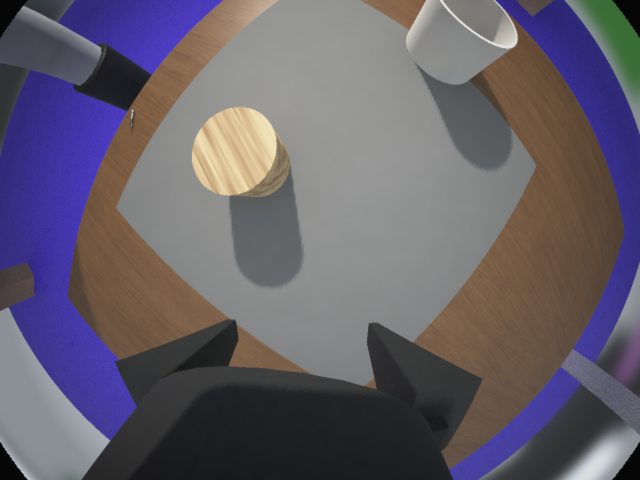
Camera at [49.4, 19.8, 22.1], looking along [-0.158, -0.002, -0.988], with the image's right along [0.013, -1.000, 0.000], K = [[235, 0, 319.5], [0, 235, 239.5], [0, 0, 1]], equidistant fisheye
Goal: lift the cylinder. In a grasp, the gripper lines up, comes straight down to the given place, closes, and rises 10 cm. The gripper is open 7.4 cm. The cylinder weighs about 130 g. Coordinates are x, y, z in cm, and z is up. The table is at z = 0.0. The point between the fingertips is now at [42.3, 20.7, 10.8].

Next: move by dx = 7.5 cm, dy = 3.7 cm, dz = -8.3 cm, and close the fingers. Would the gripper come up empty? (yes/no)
yes

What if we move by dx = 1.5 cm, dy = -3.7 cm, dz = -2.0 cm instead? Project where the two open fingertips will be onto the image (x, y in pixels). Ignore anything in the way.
[302, 295] and [418, 293]

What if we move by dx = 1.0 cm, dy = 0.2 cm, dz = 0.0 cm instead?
[232, 314] and [365, 318]

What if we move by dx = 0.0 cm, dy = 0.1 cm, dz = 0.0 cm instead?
[235, 329] and [365, 332]

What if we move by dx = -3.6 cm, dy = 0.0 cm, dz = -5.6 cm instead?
[263, 333] and [351, 335]

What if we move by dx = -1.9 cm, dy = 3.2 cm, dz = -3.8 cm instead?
[217, 322] and [312, 328]

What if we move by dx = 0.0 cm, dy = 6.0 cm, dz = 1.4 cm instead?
[144, 326] and [254, 344]

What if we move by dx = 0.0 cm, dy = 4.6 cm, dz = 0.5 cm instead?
[168, 323] and [284, 337]

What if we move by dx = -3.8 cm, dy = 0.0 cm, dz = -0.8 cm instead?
[248, 370] and [359, 373]
